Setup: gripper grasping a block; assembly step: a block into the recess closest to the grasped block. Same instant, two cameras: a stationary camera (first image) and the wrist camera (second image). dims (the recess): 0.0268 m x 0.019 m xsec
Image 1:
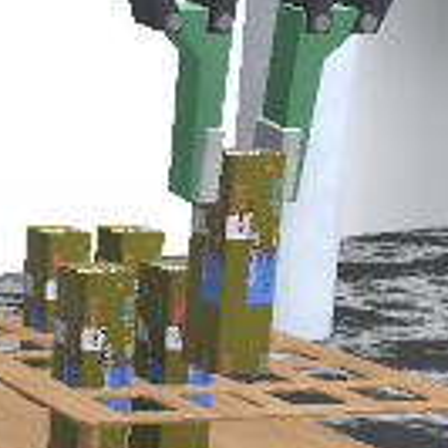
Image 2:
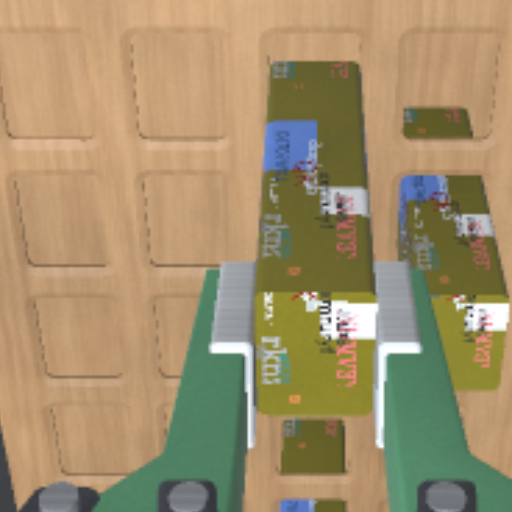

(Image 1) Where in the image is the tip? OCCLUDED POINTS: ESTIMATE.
(223,366)
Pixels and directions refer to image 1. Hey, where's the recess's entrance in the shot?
(220,397)
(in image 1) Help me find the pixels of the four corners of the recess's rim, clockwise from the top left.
(174,390), (230,388), (269,405), (210,407)
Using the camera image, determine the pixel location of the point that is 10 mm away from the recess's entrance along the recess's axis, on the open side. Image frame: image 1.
(223,365)
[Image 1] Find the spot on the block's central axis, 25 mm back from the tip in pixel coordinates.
(229,284)
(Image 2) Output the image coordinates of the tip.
(315,115)
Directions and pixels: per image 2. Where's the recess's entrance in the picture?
(314,90)
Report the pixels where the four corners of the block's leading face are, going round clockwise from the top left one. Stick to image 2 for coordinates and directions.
(269,61), (360,61), (358,167), (271,167)
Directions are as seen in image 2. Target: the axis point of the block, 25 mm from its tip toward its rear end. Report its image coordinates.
(315,193)
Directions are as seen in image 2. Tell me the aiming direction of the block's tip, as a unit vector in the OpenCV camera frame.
[0.00, -0.48, 0.88]
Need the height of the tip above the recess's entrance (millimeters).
9.8
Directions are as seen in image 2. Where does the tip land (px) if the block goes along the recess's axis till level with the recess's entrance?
(314,89)
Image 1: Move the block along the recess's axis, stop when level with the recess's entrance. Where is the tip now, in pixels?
(221,397)
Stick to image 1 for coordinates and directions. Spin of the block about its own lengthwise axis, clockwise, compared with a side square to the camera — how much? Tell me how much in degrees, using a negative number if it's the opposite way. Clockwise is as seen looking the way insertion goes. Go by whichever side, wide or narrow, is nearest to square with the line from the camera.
-26
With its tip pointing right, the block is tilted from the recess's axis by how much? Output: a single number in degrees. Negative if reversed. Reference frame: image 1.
0
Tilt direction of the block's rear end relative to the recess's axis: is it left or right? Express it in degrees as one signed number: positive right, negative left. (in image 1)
0
